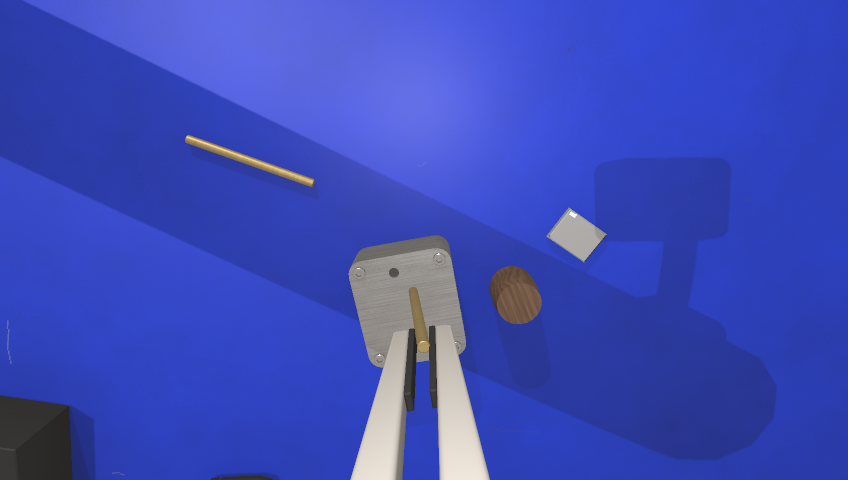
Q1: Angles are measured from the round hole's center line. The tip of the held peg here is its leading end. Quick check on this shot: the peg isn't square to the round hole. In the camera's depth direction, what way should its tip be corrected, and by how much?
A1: Toward the camera, 7°
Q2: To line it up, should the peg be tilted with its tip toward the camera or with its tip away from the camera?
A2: Tilt it 7° with its tip toward the camera.
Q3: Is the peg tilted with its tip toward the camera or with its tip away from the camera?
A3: It's tilted 7° with its tip away from the camera.
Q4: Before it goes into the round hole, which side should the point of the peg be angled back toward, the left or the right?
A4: It should be angled back toward the right.
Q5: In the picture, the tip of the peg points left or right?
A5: left
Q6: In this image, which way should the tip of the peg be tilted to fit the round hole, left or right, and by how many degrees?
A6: Right, 4 degrees
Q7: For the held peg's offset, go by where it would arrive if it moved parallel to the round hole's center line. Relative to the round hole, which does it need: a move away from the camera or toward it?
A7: toward
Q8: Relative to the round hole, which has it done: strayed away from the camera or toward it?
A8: away
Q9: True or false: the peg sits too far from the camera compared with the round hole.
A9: True
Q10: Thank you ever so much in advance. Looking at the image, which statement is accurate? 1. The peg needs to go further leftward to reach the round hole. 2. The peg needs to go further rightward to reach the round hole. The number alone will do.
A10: 1
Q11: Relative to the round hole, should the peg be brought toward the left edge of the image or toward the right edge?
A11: It should be brought toward the left edge.
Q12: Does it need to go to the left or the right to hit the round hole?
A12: left
